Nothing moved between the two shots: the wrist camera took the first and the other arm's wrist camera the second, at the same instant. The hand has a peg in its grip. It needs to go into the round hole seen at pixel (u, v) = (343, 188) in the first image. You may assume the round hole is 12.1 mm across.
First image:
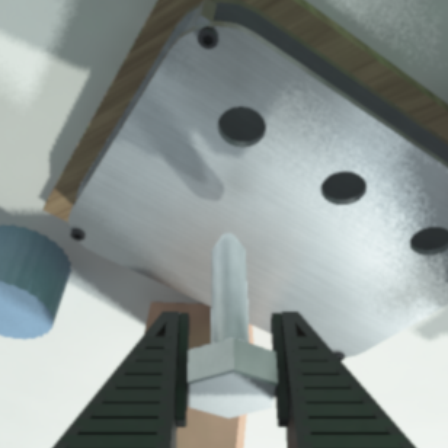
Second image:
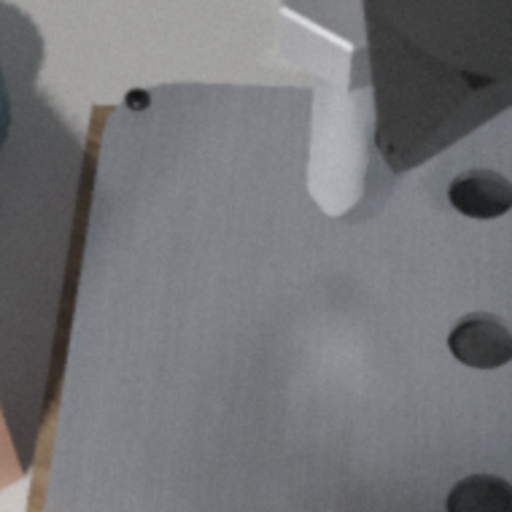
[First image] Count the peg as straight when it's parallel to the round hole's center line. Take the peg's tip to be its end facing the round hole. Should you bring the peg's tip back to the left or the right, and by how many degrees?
The right, 6.7°
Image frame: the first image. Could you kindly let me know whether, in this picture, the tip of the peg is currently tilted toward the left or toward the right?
The tip is tilted toward the left.
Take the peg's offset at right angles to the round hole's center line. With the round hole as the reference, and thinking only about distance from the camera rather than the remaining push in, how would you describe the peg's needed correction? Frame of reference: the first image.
Closer to the camera
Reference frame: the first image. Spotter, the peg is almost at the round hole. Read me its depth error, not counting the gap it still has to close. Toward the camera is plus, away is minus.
-10.7 mm
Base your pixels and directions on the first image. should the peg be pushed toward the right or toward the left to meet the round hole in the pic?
toward the right
